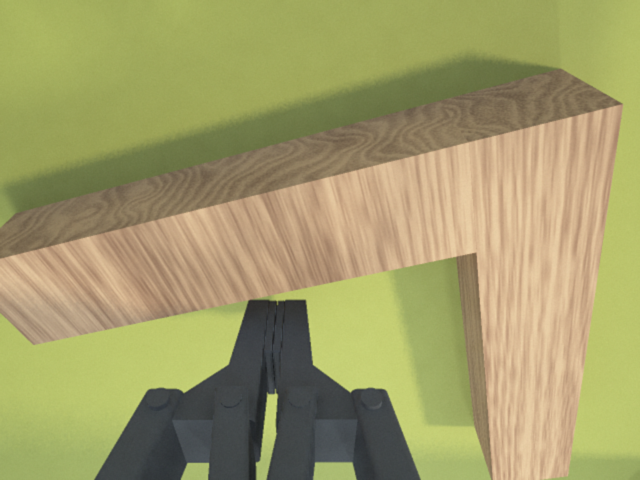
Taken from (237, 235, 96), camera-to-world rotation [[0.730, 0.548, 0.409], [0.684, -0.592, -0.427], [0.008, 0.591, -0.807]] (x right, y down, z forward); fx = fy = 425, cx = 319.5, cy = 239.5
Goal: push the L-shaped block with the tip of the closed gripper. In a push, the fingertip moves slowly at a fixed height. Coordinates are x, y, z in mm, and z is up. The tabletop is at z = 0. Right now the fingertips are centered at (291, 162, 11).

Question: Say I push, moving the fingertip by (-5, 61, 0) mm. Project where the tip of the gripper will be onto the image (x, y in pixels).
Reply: (439, 168)

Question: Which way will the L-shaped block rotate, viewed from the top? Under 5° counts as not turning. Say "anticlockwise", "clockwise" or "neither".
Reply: clockwise
